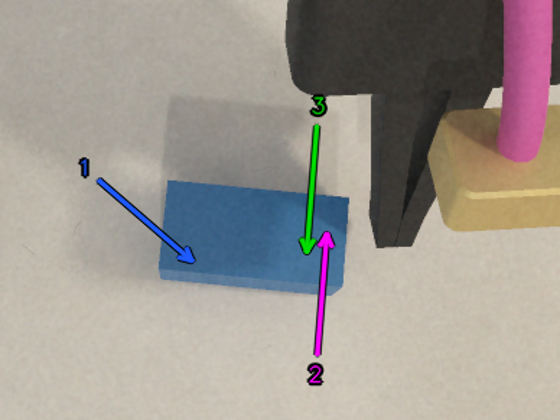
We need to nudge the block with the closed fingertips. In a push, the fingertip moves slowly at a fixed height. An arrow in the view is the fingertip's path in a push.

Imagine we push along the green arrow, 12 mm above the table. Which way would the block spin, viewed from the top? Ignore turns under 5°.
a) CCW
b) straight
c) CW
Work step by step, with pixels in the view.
The push goes from [316, 126] to [306, 251].
In the view, it goes mostly down.
The center of mass is at [251, 239].
The push's line passes right of the center of mass.
Pushing down, right of the center of mass, turns it clockwise.
Answer: c
